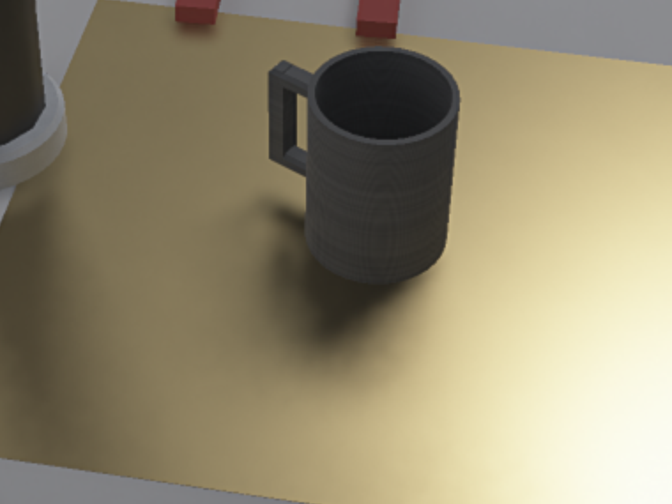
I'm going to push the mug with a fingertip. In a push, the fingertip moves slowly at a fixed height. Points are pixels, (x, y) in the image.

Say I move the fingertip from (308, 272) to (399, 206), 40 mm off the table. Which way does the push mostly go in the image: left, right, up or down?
right

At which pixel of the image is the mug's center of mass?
(368, 169)

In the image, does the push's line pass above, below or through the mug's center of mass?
Below it

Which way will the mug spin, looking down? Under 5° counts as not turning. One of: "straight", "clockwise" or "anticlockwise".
anticlockwise
